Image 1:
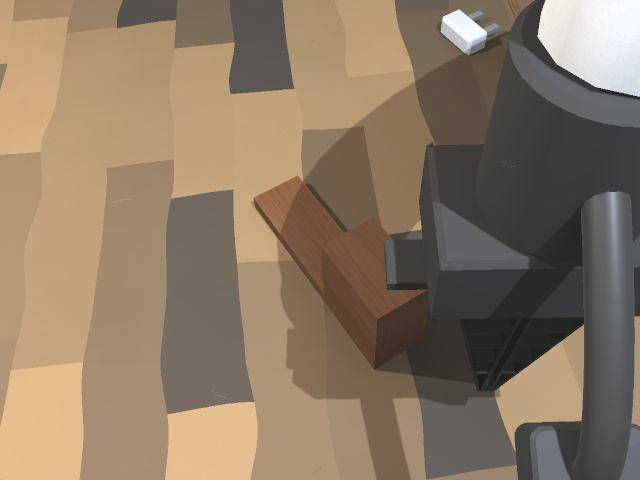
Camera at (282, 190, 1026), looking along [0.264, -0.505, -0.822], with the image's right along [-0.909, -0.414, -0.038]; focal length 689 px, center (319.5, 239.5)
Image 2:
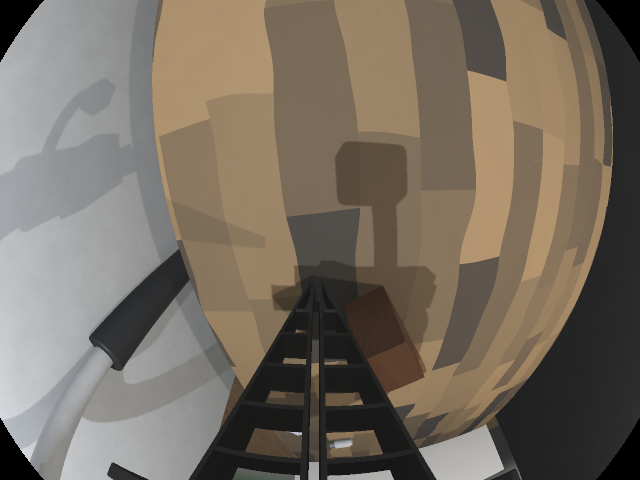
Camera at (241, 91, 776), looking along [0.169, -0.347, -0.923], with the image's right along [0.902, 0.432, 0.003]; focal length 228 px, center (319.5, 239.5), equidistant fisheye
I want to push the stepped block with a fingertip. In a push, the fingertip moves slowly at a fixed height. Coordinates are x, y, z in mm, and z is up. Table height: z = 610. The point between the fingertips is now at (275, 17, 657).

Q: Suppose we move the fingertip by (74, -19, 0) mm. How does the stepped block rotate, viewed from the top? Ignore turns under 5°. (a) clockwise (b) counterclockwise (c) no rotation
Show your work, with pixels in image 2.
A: The push goes from (316, 287) to (392, 336).
In image 2, it goes mostly right.
The center of mass is at (388, 345). Projected to the push's height, it's at (393, 360).
The push's line passes above the center of mass.
Pushing right, above the center of mass, turns it clockwise.
Answer: a

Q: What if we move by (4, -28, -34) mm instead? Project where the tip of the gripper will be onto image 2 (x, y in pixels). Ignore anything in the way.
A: (307, 291)

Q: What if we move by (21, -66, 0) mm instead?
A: (305, 355)
